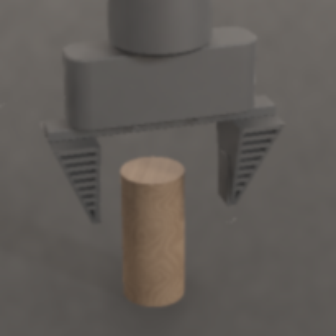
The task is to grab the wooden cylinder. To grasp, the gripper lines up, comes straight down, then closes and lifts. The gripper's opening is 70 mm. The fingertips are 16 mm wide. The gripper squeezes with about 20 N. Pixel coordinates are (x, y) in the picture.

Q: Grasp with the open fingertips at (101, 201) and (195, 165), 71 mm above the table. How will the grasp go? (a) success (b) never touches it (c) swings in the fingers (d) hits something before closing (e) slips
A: a
